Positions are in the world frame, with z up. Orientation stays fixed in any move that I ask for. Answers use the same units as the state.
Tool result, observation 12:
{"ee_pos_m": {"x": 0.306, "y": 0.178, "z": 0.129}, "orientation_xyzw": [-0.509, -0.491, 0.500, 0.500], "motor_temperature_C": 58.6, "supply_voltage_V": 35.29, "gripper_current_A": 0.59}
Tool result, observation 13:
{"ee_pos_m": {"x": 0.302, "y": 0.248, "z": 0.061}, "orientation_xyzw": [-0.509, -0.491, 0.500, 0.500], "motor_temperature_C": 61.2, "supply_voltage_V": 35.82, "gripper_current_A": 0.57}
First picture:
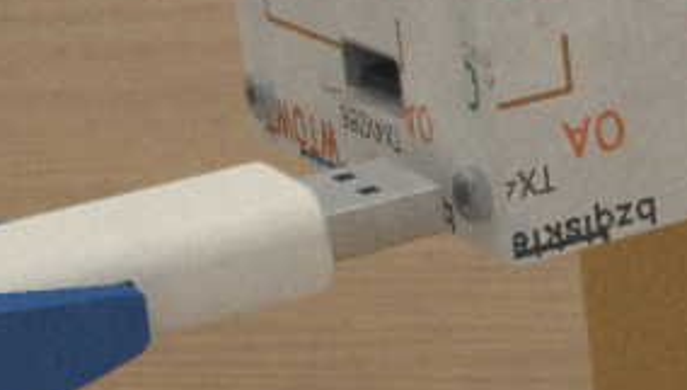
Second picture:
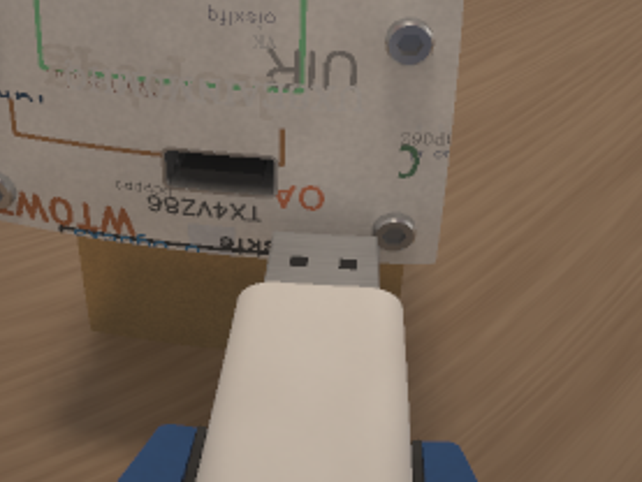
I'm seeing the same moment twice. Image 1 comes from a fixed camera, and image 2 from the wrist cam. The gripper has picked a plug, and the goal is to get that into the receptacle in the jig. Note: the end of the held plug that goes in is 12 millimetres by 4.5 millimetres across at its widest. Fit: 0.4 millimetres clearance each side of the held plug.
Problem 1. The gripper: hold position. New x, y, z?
{"x": 0.302, "y": 0.248, "z": 0.061}
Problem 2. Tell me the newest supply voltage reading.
35.82 V
